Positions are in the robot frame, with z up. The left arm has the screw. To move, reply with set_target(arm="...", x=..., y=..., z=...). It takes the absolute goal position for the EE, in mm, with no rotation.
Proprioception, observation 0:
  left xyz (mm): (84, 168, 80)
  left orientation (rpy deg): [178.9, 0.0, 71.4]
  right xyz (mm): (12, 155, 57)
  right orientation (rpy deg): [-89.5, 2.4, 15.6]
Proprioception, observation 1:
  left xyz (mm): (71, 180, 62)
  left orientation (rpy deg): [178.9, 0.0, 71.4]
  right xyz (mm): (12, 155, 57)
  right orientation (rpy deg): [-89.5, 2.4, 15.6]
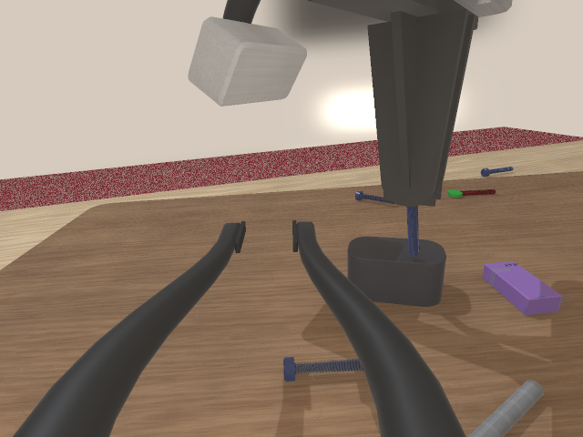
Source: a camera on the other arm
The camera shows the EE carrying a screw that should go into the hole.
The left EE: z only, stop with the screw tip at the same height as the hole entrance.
set_target(arm="left", x=71, y=180, z=58)
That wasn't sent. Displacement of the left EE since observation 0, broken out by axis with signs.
(-13, 12, -18)
